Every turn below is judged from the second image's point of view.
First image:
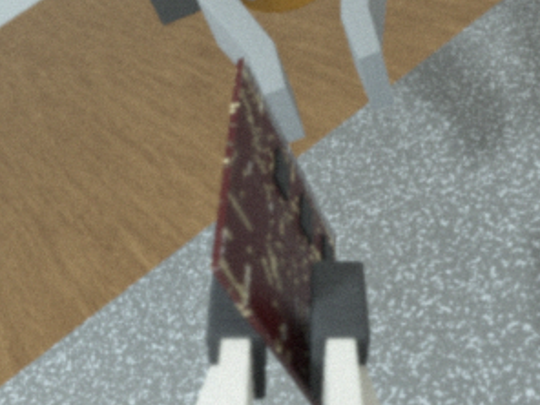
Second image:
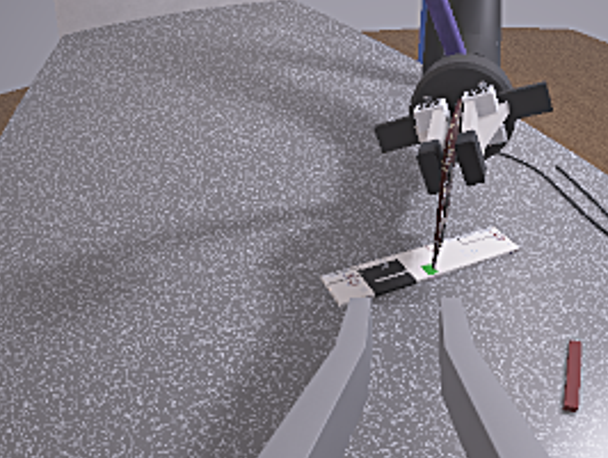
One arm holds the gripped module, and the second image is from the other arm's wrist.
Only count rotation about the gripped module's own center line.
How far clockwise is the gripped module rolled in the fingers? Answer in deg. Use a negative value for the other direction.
22.4

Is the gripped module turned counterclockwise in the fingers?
No
